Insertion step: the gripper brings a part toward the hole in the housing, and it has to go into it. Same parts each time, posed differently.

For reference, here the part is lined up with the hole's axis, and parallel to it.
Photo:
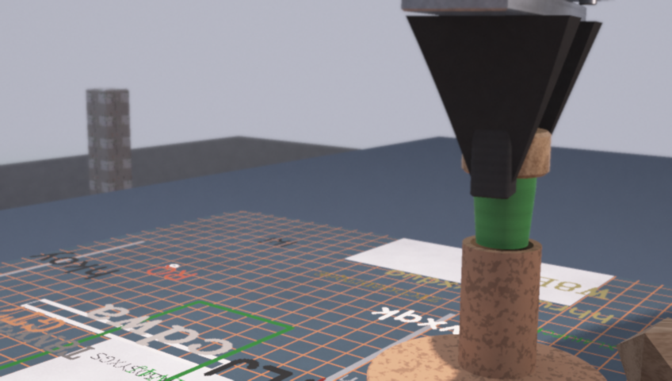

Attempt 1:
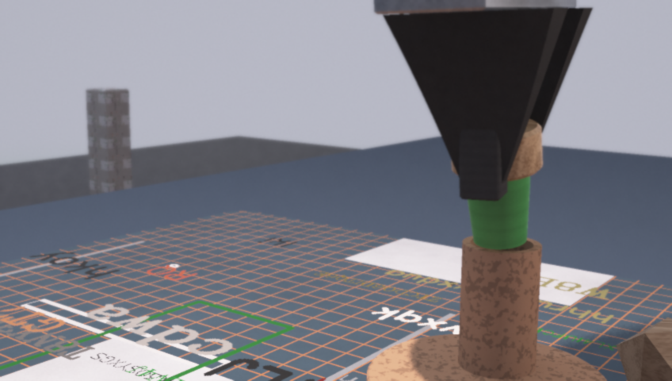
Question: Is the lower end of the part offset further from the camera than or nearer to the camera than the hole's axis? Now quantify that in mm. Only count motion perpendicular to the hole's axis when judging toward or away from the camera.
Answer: 5.2 mm nearer

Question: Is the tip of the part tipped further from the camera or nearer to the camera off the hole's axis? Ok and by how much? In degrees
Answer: 9 degrees further

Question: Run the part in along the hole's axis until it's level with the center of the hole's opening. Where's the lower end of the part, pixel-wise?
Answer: [499, 247]

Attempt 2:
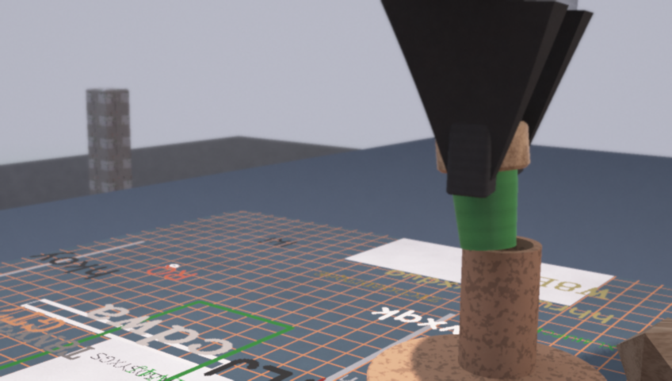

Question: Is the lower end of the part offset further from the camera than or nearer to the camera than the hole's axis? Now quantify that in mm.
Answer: 16.3 mm nearer

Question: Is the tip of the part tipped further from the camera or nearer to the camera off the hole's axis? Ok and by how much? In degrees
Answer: 5 degrees nearer

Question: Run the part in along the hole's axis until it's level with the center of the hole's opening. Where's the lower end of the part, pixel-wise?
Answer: [487, 257]

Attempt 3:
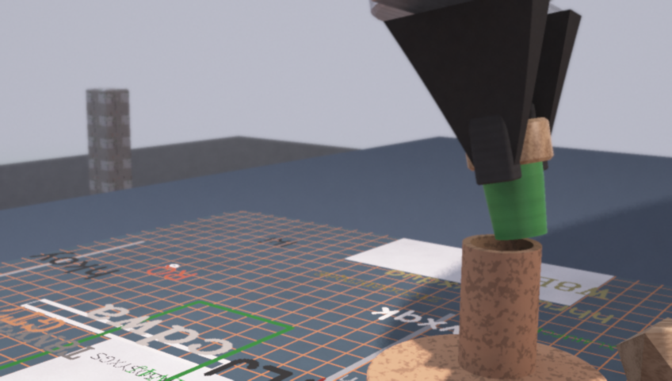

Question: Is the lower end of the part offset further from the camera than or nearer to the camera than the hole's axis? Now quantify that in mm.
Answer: 2.3 mm further

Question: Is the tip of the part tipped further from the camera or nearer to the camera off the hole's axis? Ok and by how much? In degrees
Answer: 7 degrees nearer

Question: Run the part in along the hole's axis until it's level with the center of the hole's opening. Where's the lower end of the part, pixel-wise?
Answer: [520, 242]

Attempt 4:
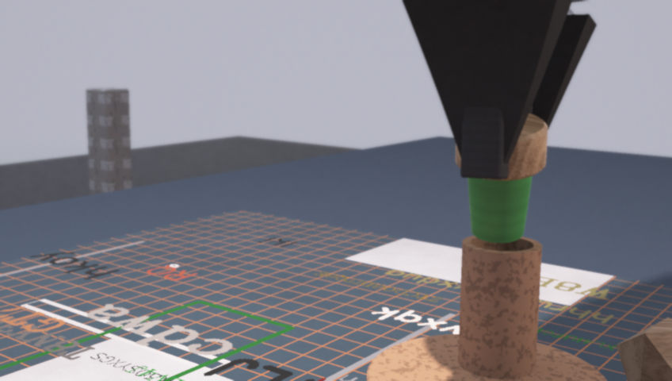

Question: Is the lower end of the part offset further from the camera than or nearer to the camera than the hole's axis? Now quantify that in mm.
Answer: 1.2 mm nearer

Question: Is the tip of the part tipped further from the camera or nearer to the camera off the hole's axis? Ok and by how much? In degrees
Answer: 14 degrees further

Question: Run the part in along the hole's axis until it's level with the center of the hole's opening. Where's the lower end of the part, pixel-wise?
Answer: [496, 244]

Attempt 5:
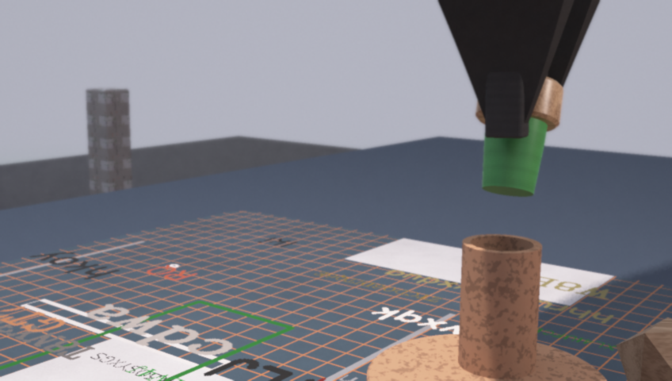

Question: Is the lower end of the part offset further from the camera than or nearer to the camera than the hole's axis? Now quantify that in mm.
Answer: 4.5 mm further

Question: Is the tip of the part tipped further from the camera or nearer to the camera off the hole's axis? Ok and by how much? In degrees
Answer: 20 degrees nearer

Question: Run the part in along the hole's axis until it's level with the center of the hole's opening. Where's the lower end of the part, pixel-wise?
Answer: [505, 239]

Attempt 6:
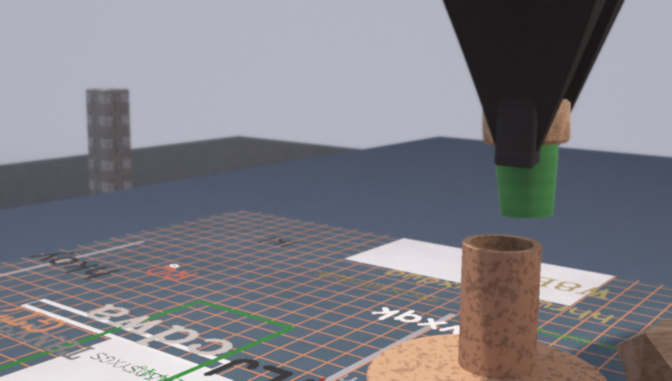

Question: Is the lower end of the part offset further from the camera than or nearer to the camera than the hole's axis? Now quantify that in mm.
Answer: 2.6 mm further

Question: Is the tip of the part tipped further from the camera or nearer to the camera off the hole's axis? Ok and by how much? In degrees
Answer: 3 degrees nearer

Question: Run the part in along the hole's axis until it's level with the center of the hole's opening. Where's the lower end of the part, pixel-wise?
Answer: [525, 242]

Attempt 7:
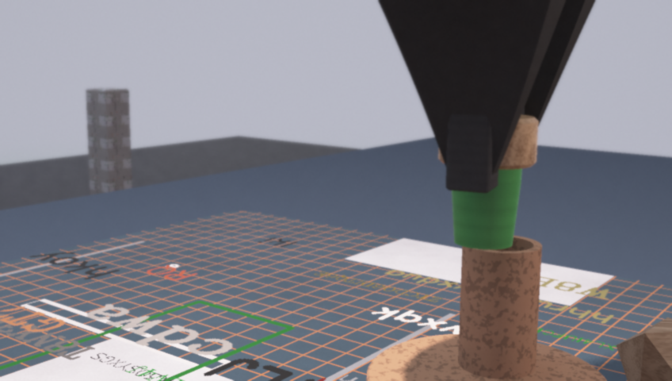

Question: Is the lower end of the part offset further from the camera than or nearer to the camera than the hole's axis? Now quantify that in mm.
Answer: 25.4 mm nearer

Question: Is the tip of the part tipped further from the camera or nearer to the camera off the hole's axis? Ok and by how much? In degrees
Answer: 1 degree nearer

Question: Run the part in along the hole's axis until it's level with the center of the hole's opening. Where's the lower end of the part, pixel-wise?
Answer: [482, 265]
